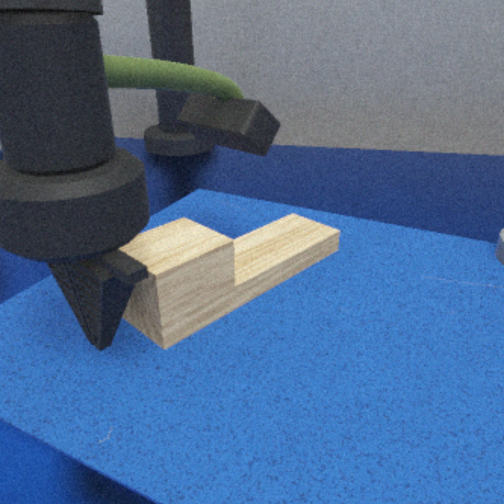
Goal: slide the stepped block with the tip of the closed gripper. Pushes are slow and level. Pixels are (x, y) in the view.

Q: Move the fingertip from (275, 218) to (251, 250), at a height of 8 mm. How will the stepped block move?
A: It slides, and turns clockwise by about 15° (seen from above).
